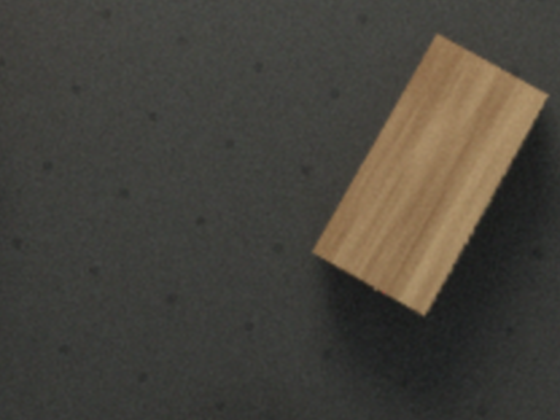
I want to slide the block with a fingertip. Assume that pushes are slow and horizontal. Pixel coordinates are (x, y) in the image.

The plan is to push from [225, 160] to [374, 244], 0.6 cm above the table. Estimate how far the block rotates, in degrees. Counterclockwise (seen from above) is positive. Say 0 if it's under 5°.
26
